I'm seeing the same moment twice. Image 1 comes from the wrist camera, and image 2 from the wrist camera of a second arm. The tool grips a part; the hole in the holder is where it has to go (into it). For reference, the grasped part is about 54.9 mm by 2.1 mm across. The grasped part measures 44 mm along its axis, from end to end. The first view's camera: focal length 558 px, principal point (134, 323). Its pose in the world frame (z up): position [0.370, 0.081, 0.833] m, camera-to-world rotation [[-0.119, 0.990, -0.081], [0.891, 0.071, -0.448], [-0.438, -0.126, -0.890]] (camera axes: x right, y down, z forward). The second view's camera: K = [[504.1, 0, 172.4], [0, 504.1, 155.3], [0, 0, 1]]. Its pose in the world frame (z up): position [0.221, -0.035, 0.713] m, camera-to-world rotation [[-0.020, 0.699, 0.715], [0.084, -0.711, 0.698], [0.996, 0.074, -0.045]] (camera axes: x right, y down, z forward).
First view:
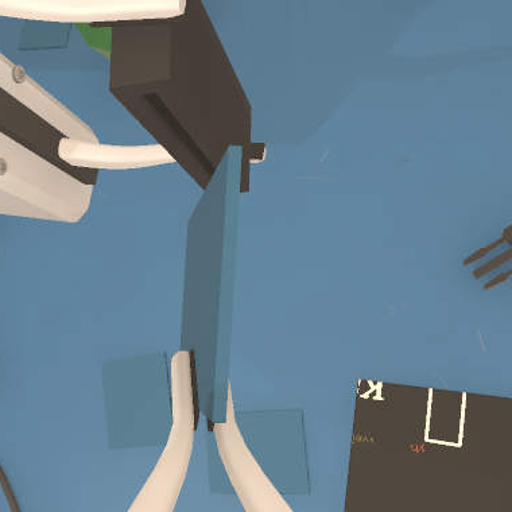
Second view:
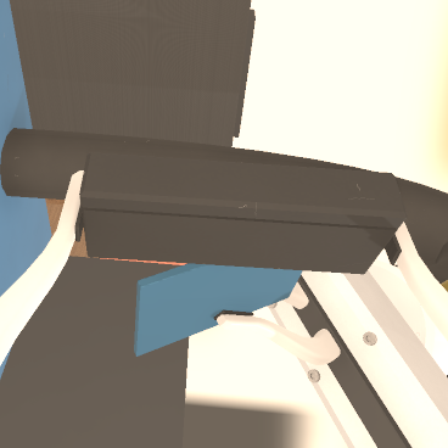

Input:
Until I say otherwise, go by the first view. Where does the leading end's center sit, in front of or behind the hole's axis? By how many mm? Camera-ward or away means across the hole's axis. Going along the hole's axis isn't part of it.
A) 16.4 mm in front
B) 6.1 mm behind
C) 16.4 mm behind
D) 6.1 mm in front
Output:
D
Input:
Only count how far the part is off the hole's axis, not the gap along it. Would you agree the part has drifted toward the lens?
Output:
Yes
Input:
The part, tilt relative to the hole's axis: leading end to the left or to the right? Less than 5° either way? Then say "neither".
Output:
neither
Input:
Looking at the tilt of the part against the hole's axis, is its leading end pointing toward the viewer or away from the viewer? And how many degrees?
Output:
toward, 1°
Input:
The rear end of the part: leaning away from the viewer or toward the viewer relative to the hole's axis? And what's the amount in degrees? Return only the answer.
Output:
away, 1°
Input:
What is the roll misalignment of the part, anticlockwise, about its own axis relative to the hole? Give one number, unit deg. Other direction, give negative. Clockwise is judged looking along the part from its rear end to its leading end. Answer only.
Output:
-25
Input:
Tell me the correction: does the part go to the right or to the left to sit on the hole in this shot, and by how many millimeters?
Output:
To the left, 3.4 millimeters
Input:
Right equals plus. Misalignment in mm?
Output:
3.4 mm
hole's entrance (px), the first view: (194, 151)
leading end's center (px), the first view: (208, 192)
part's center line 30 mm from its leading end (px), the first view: (199, 335)
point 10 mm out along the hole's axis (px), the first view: (192, 195)
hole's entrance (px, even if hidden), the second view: (226, 244)
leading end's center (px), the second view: (238, 250)
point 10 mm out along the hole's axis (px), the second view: (220, 264)
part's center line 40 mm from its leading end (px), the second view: (216, 317)
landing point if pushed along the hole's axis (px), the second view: (245, 226)
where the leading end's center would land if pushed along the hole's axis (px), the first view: (210, 140)
